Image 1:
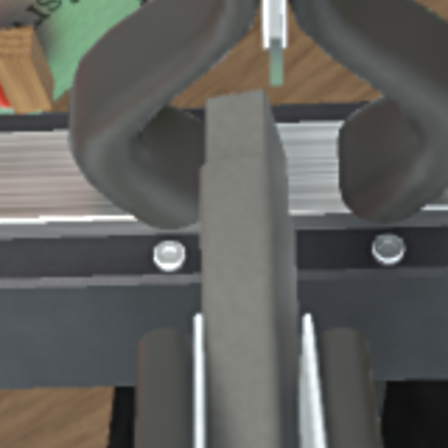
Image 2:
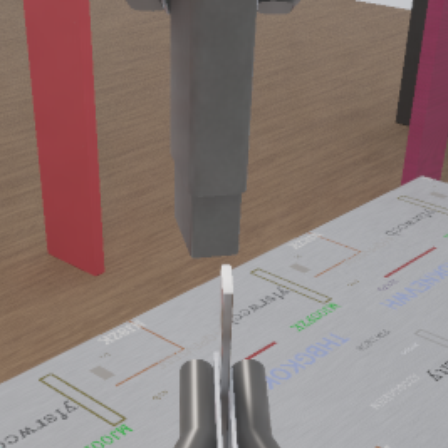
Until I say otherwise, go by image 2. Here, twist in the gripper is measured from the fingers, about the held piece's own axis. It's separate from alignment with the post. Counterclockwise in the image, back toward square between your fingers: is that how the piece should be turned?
No

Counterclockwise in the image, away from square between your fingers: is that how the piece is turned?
Yes

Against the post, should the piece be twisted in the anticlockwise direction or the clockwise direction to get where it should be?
clockwise

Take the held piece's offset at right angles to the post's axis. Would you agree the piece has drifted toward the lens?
Yes

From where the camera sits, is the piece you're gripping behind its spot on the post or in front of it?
In front

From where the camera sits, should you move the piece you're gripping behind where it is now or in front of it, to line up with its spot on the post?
Behind

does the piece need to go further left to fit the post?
no
